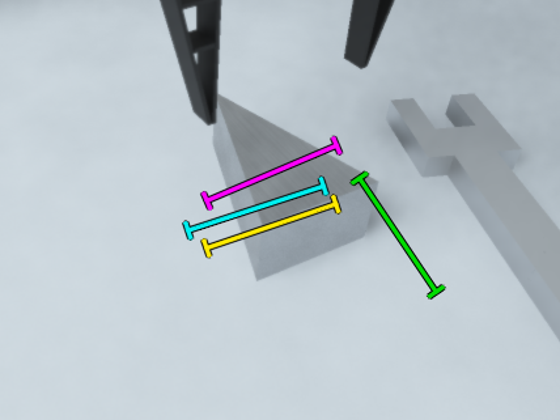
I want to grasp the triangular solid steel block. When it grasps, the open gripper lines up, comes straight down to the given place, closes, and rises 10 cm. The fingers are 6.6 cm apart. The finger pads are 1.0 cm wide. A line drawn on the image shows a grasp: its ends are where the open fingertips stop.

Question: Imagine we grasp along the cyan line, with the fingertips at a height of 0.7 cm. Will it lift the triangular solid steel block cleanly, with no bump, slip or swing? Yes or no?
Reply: Yes
